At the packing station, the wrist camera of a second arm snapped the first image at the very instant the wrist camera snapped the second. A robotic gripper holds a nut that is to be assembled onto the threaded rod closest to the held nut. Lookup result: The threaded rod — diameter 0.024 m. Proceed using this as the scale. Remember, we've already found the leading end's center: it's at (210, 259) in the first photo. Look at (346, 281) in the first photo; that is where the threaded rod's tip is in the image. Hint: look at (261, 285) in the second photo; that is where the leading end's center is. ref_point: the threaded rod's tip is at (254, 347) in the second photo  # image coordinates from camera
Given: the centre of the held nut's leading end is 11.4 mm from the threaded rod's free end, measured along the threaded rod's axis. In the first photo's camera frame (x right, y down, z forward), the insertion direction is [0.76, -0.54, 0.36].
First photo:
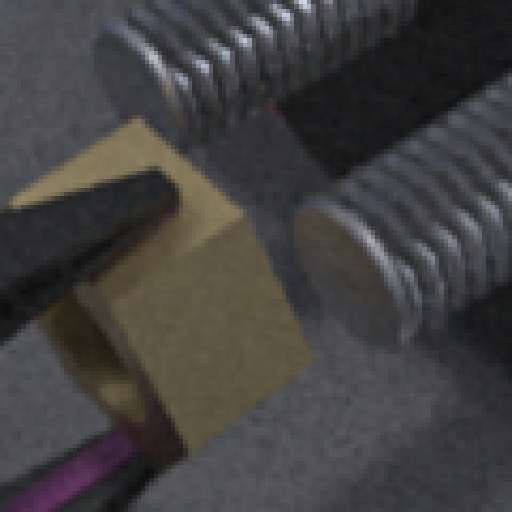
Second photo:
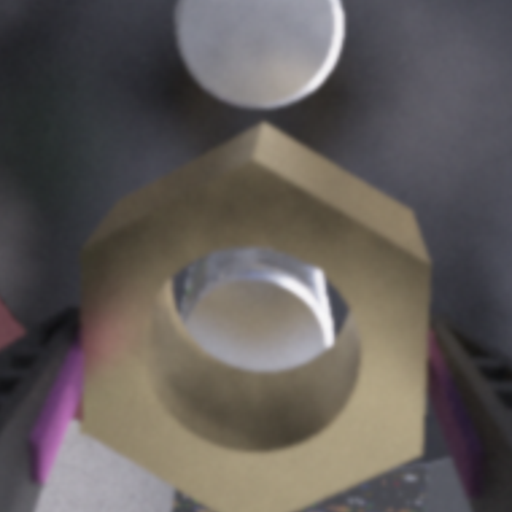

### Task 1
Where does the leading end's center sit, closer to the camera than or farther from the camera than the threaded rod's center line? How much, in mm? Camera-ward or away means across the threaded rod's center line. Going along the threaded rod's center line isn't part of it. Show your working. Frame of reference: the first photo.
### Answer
The first photo: leading end at (210, 259), threaded rod at (346, 281)
The second photo: leading end at (261, 285), threaded rod at (254, 347)
Let g be the gap along the axis, d the offset away from the first photo's camera, and s the offset downward in the first photo
s ≈ -12.2 mm
In the first photo it looks 13.3 mm out along the axis: 0.91 g + 0.41 d + 0.01 s = 13.3
In the second photo it looks 0.8 mm across the axis (right is positive): -0.82 d - 0.57 s = 0.8
Solving: g = 11.4 mm, d = 7.5 mm
So: 7.5 mm farther
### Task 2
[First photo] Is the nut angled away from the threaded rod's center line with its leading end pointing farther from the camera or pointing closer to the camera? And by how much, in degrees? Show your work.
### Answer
If it were straight, the nut would be seen about 70° from end-on
It's seen about 72° from end-on
Its back end leans 72 - 70 = 2° farther from the camera, so its leading end points closer to the camera
So: 2° closer
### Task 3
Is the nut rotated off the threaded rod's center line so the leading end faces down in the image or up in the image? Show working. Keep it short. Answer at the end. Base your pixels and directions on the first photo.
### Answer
Leading end at (210, 259)
20 mm back along its center line: (89, 343)
If it were straight, that would be at (88, 338)
The difference has a component of 5.0 px down in the image
At about 7.74 px/mm, that's 5.0 / 7.74 = 0.6 mm
Its back end leans asin(0.6 / 20) = 2° that way, so its leading end points up in the image
So: Up
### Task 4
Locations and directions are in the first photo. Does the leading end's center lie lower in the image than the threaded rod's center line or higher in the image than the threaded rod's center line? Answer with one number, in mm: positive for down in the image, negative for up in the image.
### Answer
-12.2
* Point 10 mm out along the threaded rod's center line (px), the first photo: (287, 320)
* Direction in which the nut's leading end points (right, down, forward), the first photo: [0.76, -0.57, 0.31]
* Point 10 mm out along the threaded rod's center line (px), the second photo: (254, 379)
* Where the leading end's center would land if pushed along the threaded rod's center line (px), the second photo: (261, 256)
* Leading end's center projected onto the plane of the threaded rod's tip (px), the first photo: (277, 216)
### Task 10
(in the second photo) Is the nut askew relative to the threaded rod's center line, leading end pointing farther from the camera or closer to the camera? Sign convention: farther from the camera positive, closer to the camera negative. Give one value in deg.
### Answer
0
